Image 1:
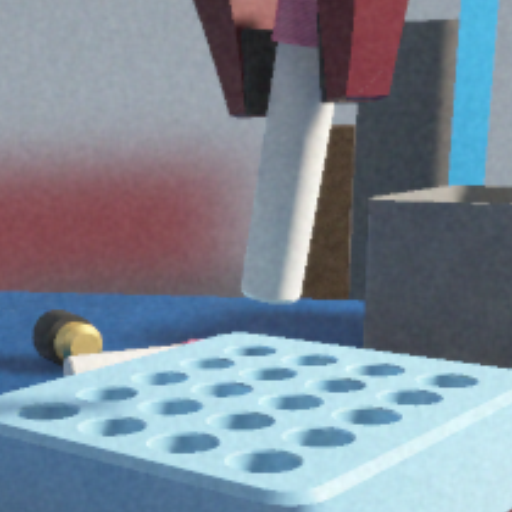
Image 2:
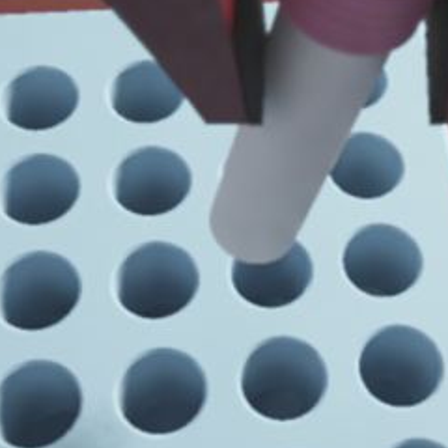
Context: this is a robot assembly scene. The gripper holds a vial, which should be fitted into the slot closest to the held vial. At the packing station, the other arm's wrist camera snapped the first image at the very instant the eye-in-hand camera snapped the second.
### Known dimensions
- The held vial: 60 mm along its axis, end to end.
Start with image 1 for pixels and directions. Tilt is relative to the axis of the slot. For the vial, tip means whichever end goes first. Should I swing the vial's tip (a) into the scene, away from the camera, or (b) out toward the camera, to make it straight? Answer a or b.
b
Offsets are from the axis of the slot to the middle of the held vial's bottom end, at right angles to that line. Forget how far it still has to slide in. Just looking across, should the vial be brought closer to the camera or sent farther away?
farther away
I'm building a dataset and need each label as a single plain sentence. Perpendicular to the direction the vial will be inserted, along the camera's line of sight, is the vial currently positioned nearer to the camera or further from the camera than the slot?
It is positioned nearer to the camera.
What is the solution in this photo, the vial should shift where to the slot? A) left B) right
B
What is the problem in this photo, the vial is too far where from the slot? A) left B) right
A
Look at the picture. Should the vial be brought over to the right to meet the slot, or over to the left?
right
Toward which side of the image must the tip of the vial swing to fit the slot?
Right
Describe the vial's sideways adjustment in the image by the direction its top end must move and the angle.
Left, 8.3°
